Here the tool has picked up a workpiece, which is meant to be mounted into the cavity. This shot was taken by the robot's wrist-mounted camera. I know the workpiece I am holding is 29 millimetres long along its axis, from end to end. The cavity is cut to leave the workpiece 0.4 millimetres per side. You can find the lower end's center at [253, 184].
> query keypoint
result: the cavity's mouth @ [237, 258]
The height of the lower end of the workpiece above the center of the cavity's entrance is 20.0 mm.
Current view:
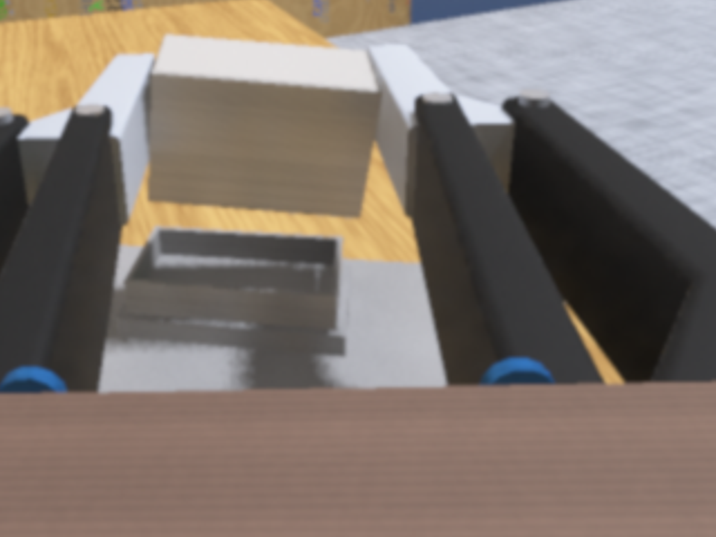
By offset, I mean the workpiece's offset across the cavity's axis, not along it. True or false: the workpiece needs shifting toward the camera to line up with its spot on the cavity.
False

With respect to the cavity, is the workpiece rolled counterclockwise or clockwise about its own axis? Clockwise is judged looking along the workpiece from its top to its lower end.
counterclockwise

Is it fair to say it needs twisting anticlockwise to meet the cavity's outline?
No

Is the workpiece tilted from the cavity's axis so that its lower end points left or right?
left

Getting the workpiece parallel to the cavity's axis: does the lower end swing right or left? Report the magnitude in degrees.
7 deg right

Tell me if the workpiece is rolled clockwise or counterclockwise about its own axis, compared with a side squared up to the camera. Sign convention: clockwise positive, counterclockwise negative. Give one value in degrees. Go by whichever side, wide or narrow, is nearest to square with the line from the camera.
-3

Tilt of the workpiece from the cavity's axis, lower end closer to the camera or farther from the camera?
farther

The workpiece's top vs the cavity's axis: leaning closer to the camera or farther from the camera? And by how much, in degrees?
4 deg closer
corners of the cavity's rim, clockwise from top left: [158, 228], [337, 238], [330, 293], [130, 279]
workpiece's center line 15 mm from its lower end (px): [260, 121]
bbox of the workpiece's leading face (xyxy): [149, 154, 357, 218]
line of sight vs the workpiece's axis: 60 deg
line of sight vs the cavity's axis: 59 deg
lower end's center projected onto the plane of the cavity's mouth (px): [256, 264]
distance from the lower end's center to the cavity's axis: 5.3 mm
